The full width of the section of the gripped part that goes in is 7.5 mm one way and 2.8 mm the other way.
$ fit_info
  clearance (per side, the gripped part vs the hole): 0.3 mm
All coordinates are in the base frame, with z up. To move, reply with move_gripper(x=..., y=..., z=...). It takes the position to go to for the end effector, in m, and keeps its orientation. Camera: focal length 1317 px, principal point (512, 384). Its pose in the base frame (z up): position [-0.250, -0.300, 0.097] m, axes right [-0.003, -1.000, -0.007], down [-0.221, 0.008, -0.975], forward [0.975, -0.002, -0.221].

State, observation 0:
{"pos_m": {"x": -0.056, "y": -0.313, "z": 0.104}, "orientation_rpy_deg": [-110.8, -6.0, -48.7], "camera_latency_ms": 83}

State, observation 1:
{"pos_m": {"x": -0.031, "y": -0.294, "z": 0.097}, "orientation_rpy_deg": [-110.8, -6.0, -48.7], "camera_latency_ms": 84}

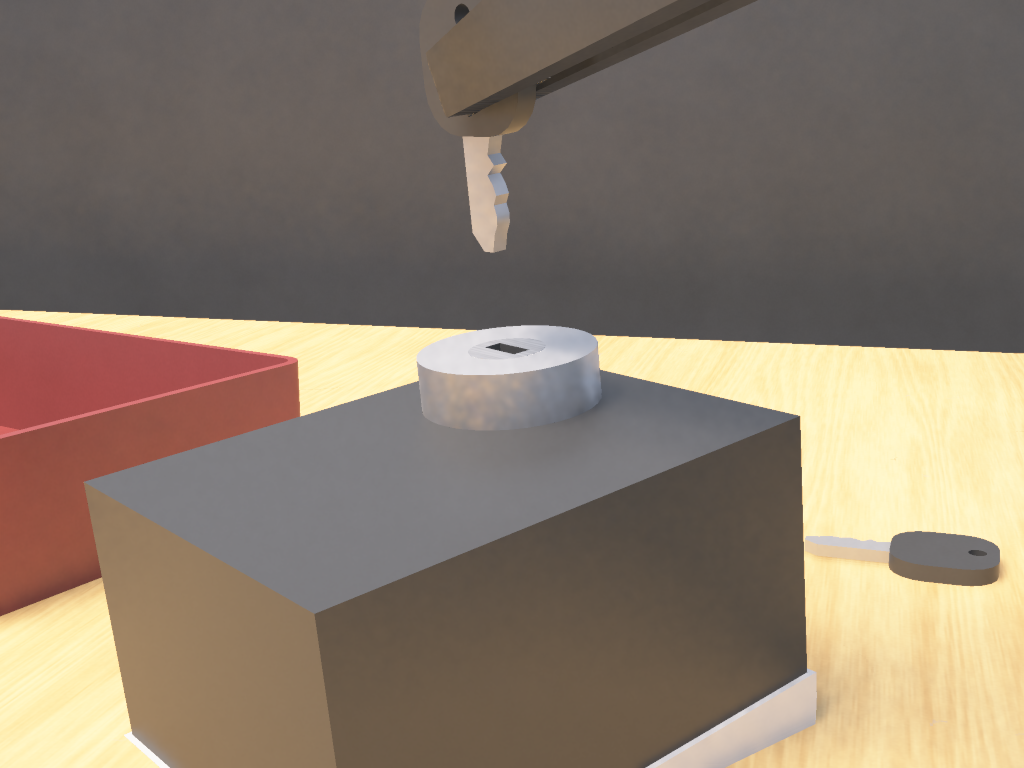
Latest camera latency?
84 ms

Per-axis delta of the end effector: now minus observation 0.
{"x": 0.025, "y": 0.019, "z": -0.007}

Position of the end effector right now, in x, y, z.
{"x": -0.031, "y": -0.294, "z": 0.097}

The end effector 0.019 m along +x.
move_gripper(x=-0.012, y=-0.294, z=0.097)
